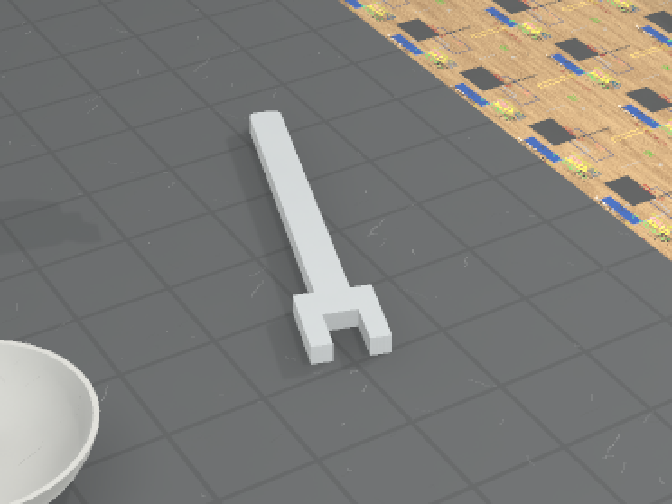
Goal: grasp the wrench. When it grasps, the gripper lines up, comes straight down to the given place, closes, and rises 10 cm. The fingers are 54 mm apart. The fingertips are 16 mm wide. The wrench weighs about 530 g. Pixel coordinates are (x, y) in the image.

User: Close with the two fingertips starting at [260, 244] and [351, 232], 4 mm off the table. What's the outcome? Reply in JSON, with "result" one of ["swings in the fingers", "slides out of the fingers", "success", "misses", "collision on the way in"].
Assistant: {"result": "success"}
